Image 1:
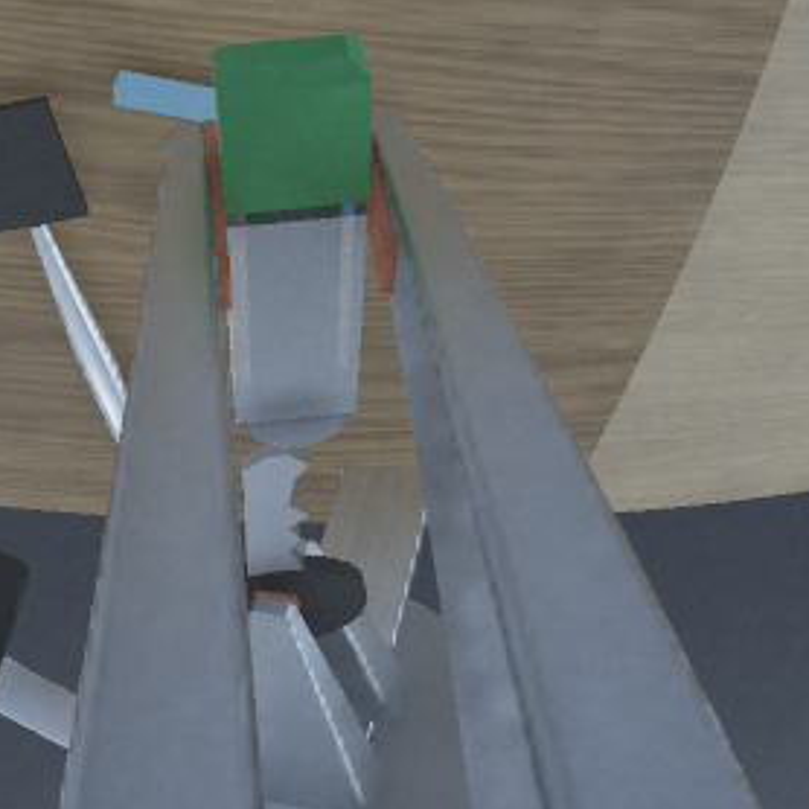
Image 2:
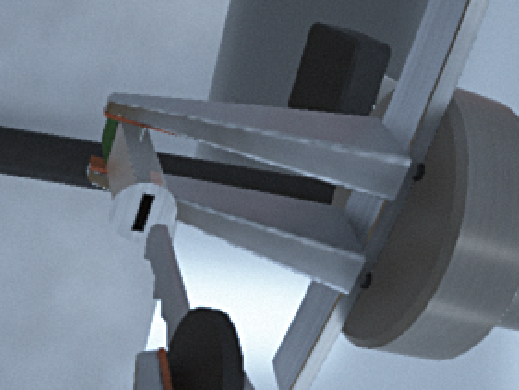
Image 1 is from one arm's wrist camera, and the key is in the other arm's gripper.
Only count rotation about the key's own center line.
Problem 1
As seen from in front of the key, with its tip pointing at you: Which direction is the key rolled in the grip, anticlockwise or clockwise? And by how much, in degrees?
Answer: anticlockwise, 21 deg

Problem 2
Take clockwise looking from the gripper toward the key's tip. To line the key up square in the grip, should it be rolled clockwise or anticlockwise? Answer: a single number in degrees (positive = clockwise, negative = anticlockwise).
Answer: -21

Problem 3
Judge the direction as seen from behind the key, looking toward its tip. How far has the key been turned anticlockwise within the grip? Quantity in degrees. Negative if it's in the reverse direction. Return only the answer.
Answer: -21

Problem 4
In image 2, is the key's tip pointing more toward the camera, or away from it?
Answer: away
